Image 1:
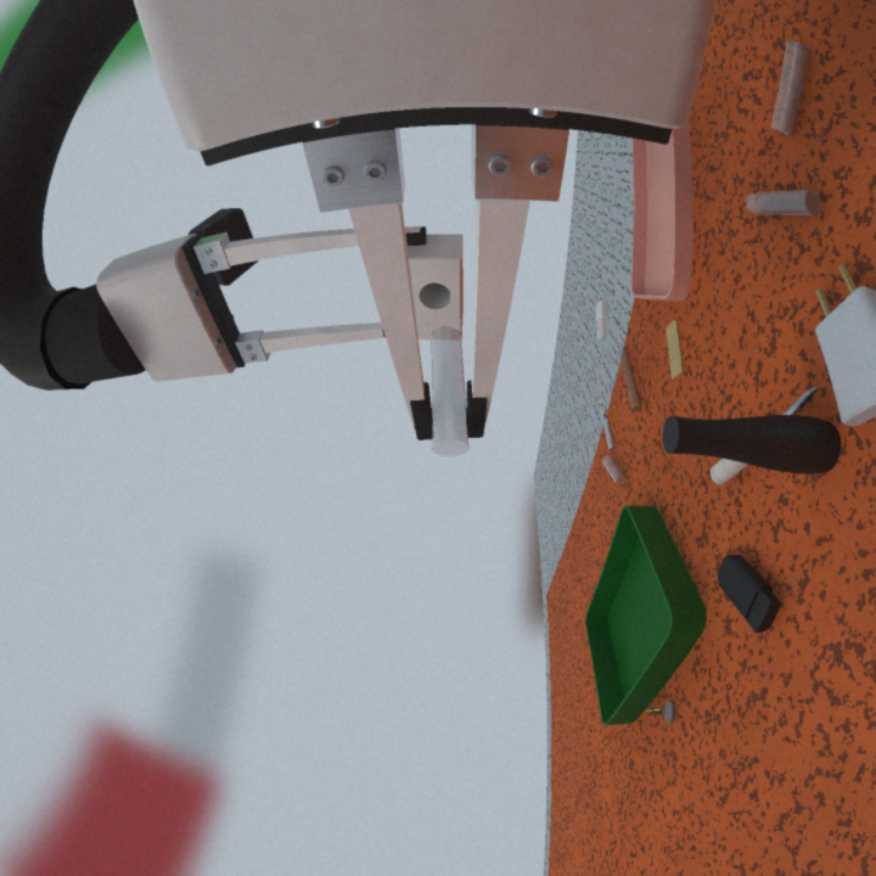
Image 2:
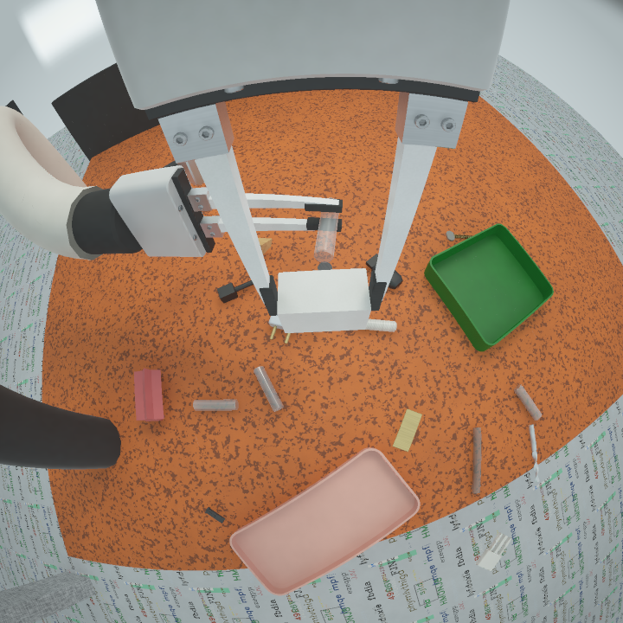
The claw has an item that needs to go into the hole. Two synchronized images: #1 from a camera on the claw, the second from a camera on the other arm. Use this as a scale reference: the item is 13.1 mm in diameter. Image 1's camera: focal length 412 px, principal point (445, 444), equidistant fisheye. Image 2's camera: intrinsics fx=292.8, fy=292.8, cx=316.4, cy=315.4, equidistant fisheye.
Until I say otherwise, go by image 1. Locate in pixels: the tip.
(445, 335)

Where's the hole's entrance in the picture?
(435, 296)

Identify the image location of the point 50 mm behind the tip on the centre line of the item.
(450, 437)

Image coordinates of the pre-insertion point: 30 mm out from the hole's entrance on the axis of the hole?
(429, 336)

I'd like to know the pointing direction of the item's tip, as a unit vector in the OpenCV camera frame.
[-0.03, -0.89, 0.46]

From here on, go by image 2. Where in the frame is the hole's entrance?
(317, 284)

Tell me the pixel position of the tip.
(323, 257)

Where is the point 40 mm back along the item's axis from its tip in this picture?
(329, 216)

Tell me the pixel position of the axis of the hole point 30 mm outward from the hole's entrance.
(315, 244)

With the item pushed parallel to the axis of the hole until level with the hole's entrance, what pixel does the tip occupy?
(325, 288)

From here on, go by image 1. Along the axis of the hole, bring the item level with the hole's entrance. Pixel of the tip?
(448, 304)

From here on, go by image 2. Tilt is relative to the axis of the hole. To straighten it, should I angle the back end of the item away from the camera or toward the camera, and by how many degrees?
Toward the camera, 5 degrees

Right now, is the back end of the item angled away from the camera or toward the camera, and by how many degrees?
Away from the camera, 5 degrees

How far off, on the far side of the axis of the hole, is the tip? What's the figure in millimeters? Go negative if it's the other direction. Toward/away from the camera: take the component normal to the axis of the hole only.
6.2

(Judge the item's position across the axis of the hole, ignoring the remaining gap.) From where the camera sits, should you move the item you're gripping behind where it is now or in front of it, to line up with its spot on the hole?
In front

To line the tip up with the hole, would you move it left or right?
Left

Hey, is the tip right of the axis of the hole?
Yes

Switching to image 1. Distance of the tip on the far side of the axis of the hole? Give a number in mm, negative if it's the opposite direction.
3.8

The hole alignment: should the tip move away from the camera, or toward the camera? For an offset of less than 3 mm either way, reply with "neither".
Toward
